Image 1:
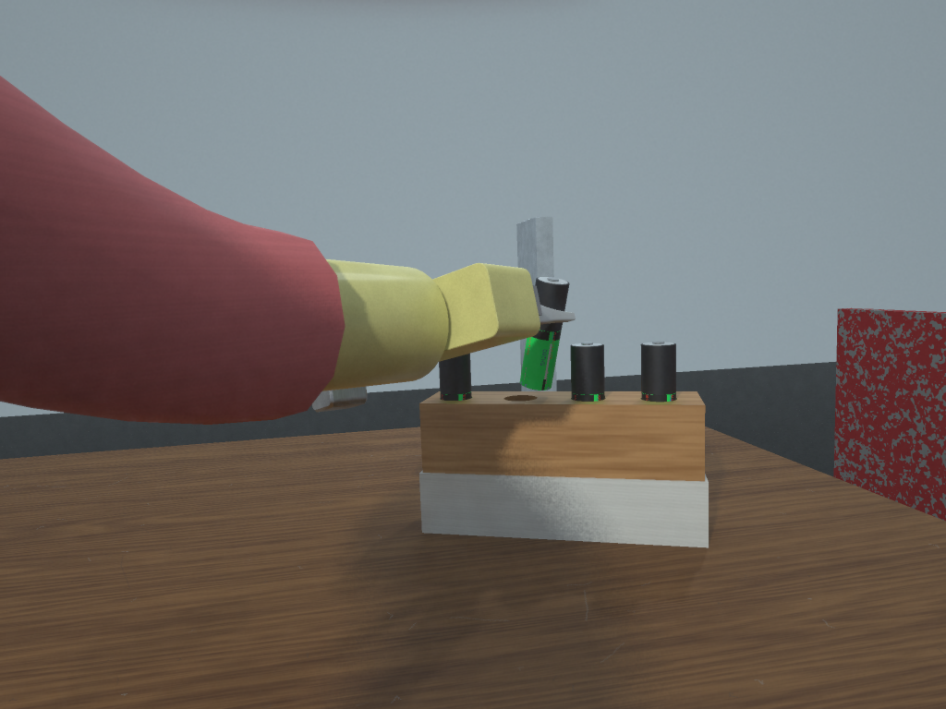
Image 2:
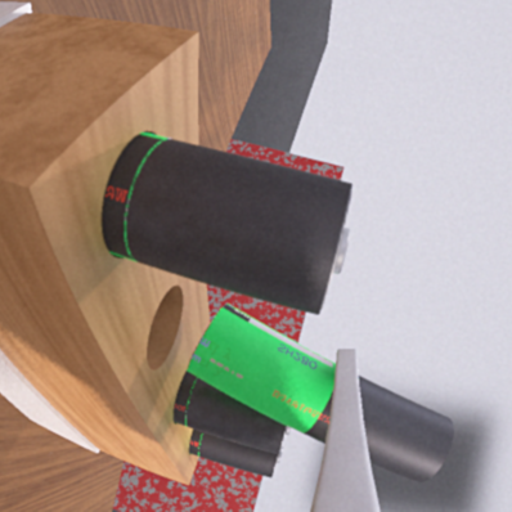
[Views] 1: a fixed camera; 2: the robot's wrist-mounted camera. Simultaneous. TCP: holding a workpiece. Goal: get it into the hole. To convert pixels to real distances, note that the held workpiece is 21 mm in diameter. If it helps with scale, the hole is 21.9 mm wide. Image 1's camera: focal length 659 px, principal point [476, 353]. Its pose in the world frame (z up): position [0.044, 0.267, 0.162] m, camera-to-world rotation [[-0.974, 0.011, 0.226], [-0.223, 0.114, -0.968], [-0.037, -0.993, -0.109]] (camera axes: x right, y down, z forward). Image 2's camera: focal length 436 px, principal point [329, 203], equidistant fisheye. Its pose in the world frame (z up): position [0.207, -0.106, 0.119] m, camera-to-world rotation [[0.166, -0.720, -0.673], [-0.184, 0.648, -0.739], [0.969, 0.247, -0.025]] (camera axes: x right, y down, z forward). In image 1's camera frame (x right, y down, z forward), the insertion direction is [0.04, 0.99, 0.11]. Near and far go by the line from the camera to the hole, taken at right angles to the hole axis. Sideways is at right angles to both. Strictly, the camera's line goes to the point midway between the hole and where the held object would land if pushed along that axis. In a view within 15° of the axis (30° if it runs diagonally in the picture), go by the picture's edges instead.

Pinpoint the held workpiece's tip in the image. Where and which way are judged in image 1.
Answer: [535, 384]
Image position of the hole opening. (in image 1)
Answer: [520, 398]
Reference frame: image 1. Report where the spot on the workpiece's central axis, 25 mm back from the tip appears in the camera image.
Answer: [541, 348]
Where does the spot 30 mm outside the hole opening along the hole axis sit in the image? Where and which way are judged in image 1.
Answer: [519, 352]
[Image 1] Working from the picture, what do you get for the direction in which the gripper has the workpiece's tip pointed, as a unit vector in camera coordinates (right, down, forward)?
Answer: [-0.13, 0.94, 0.31]
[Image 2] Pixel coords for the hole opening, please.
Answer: [166, 327]
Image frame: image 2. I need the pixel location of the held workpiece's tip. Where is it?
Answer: [206, 336]
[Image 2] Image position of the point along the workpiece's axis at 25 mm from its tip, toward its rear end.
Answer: [289, 383]
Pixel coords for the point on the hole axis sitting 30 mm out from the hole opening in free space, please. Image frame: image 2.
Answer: [285, 364]
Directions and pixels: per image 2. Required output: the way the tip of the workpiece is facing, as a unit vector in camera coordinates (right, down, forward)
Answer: [-0.87, -0.49, 0.01]
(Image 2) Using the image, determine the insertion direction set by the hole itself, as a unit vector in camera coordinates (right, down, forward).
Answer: [-0.97, -0.25, 0.03]
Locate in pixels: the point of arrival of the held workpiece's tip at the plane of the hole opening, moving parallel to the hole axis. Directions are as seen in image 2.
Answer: [179, 327]
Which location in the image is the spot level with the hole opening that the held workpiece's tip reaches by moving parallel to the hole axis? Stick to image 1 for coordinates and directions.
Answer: [535, 396]
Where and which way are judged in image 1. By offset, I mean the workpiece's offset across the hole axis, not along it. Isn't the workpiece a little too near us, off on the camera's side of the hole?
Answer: No
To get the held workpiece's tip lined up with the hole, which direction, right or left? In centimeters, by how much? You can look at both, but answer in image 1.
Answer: 1.00 cm left
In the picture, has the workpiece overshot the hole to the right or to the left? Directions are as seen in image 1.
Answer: It has overshot to the right.
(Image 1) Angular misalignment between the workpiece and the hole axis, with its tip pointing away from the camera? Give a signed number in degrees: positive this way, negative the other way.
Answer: 11
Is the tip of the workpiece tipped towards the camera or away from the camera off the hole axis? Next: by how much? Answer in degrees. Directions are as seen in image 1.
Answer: 11 degrees away
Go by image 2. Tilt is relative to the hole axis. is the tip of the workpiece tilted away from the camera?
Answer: no
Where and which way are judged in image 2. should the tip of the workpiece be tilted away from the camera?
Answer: yes
